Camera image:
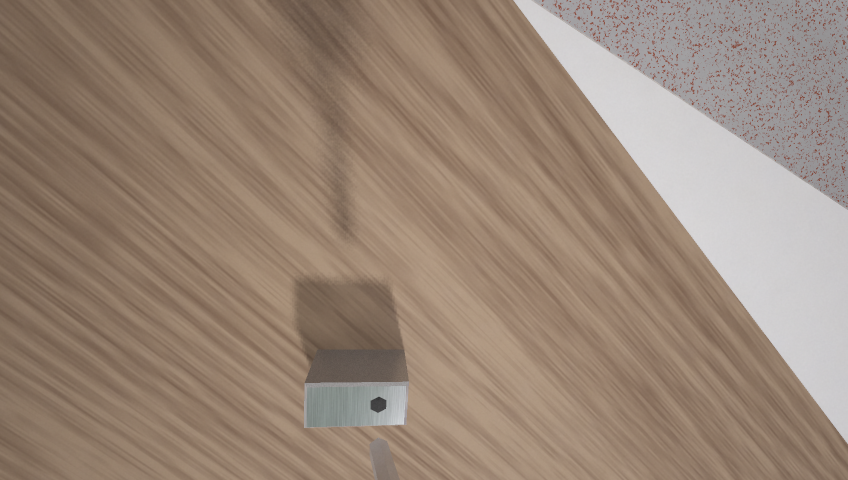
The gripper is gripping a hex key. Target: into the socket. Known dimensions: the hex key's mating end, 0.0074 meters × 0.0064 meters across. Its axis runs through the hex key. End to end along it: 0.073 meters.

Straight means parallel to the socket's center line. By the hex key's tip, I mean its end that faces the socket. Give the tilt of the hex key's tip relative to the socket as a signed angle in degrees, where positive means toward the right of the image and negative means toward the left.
-10°
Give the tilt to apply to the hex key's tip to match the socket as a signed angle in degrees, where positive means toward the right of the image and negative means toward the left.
+10°
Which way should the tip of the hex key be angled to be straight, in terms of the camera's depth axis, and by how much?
Toward the camera, 9°
